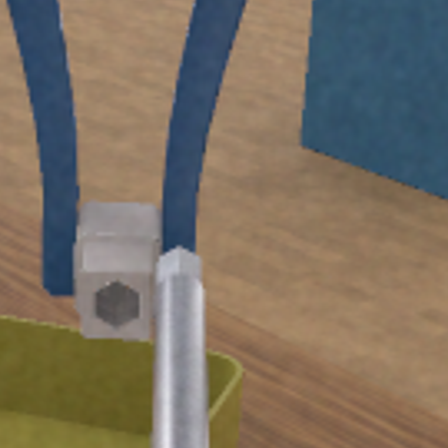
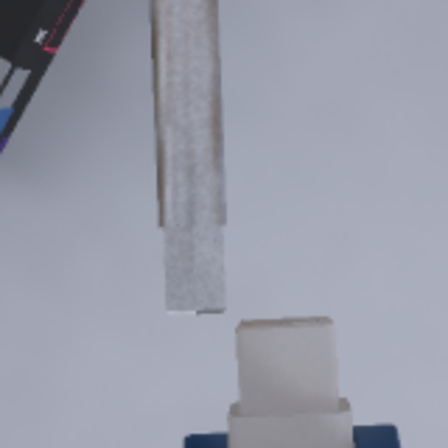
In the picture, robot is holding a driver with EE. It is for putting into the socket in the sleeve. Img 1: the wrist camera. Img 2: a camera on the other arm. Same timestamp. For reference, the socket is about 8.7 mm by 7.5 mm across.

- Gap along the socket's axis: 1.8 mm
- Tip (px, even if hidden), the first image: x=179, y=266
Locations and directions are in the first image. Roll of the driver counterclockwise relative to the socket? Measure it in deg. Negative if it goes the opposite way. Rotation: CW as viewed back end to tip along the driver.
+4
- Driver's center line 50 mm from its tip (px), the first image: x=180, y=431
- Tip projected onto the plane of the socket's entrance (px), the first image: x=179, y=261
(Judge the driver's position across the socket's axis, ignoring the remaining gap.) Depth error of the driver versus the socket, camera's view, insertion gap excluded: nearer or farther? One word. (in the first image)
nearer
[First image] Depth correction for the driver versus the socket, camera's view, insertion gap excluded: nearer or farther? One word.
farther
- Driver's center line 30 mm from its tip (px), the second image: x=186, y=51
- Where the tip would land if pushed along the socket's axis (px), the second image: x=197, y=329
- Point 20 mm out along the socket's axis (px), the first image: x=113, y=364
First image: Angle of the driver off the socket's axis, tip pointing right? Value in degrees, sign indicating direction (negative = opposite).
+1
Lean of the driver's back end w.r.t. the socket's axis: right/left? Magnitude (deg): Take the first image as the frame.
Left, 1 degree
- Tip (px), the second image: x=196, y=313
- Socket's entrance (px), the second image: x=285, y=321
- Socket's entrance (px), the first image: x=116, y=305
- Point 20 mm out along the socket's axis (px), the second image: x=277, y=155
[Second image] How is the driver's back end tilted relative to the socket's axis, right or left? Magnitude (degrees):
Right, 1 degree
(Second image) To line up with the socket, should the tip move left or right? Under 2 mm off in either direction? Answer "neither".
Right
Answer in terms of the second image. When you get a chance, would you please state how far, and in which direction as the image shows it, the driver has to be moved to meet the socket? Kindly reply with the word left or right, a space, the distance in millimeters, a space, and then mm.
right 10.4 mm
